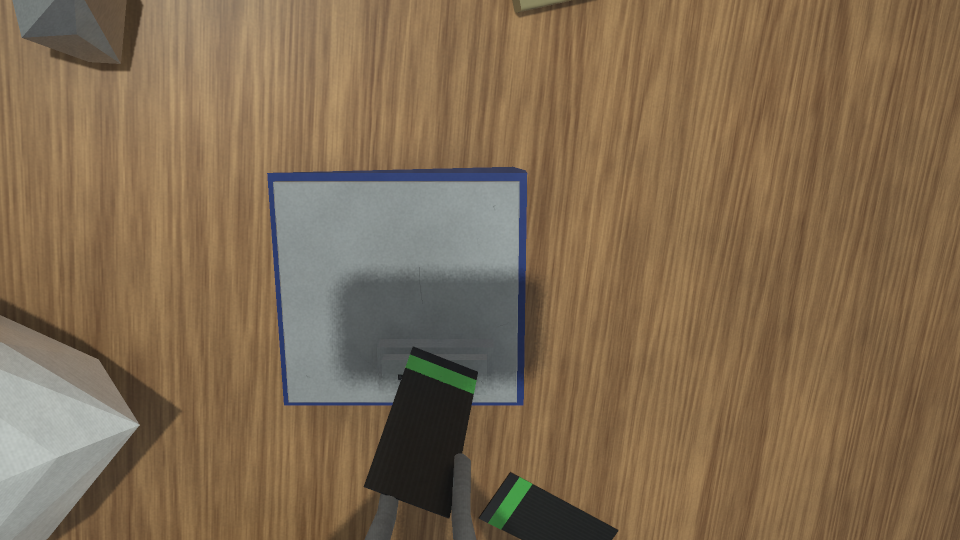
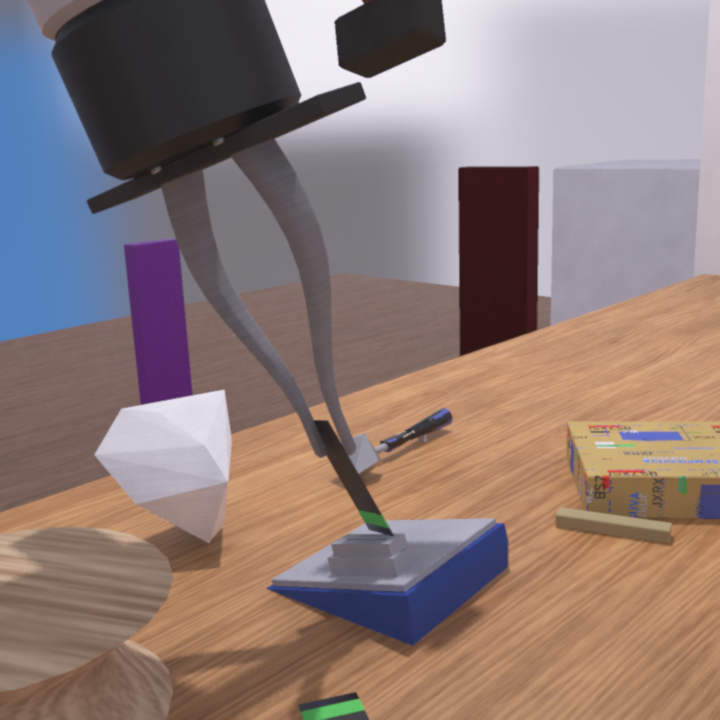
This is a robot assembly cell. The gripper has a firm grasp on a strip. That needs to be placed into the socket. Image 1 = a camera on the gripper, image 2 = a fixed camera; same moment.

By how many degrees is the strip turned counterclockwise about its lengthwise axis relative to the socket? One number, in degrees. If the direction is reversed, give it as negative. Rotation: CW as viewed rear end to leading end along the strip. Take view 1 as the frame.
-22.4
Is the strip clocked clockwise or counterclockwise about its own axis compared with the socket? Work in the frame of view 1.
clockwise
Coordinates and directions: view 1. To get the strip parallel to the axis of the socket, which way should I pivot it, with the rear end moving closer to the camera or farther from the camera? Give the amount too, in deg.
15.5° closer
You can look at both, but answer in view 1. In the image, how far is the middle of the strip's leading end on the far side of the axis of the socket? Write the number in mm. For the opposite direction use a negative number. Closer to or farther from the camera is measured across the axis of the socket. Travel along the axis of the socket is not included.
-6
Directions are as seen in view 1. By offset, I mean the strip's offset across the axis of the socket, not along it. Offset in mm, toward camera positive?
6 mm
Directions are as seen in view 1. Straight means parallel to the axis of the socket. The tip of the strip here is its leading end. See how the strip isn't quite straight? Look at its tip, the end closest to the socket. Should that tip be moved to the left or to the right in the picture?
Left
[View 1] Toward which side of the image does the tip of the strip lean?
Right
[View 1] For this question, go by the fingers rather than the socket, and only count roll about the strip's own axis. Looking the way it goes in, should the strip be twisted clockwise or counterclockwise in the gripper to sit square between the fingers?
It should be twisted counterclockwise in the gripper.
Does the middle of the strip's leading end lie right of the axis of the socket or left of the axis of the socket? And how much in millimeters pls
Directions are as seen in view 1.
2 mm right
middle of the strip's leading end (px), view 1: (445, 359)
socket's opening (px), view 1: (434, 377)
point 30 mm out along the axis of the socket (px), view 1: (426, 425)
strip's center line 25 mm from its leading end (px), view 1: (429, 417)
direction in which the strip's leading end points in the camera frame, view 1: [0.11, -0.47, 0.87]
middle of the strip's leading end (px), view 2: (381, 532)
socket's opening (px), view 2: (367, 538)
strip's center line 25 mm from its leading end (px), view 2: (351, 480)
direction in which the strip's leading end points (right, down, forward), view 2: [0.47, 0.86, 0.20]
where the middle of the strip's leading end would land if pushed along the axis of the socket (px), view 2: (381, 533)
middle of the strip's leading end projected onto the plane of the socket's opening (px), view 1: (445, 359)
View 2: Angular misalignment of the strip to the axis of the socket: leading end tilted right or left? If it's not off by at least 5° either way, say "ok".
right
